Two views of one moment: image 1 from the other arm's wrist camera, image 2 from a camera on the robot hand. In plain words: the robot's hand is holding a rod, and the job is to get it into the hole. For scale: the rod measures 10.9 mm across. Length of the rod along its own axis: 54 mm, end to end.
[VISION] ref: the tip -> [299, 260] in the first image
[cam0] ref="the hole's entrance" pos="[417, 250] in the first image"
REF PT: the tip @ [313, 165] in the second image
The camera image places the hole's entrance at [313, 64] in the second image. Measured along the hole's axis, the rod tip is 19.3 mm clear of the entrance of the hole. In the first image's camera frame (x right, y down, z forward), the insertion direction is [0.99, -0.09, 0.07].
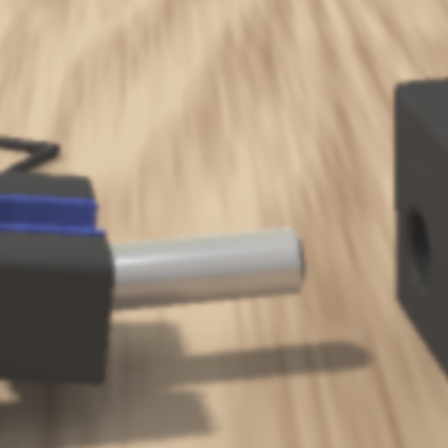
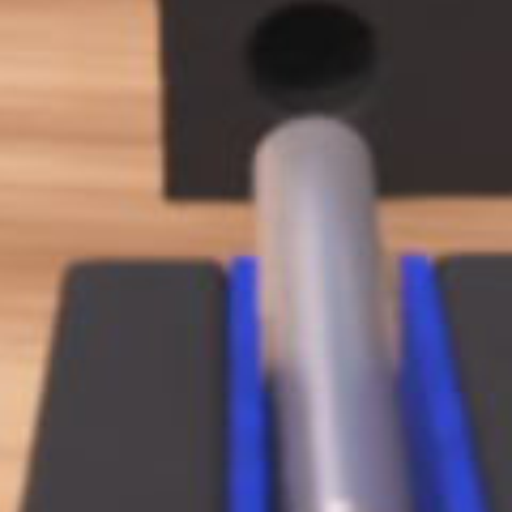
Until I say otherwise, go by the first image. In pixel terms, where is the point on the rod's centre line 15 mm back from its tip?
[207, 269]

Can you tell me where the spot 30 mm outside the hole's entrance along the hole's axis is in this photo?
[234, 267]

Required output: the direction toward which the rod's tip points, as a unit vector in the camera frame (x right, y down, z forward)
[0.99, -0.09, 0.07]

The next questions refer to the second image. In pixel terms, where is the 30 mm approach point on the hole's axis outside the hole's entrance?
[327, 225]

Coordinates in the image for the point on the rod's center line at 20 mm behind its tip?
[322, 288]

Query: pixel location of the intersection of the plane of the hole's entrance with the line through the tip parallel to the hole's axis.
[305, 66]

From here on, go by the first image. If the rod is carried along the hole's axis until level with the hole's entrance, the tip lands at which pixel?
[416, 249]

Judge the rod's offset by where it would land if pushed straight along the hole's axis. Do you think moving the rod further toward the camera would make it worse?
No

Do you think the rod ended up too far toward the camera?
No

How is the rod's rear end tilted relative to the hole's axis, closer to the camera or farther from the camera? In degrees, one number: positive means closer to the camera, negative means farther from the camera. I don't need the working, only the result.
0

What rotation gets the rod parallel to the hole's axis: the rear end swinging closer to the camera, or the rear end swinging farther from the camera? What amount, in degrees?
0 degrees
